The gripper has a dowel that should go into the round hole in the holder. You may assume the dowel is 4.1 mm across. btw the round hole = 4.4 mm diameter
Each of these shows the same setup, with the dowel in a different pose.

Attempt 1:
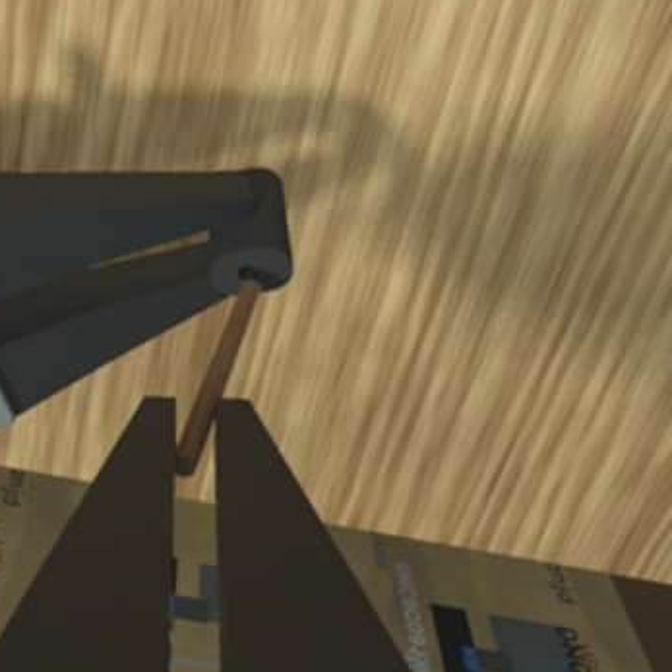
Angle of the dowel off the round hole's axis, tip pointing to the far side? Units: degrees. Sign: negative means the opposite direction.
15
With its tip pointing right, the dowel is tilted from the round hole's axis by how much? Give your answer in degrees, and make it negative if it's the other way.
12
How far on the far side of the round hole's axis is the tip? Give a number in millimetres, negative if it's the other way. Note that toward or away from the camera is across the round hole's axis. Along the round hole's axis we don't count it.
-1.5
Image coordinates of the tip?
[251, 288]
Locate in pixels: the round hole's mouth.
[248, 273]

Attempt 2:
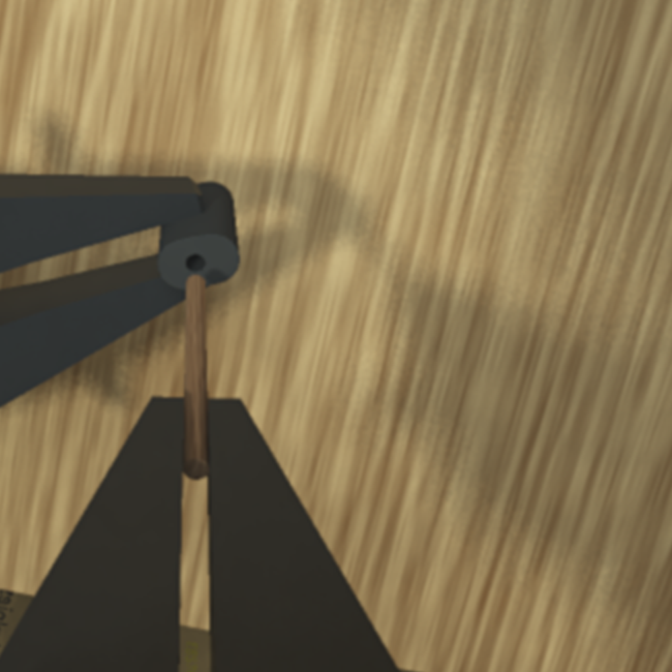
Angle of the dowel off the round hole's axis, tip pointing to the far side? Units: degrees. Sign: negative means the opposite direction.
0
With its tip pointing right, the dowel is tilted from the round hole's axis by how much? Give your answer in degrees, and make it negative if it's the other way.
0
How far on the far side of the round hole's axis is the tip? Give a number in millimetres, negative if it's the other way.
0.0
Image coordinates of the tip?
[195, 283]
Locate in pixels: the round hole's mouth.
[195, 263]
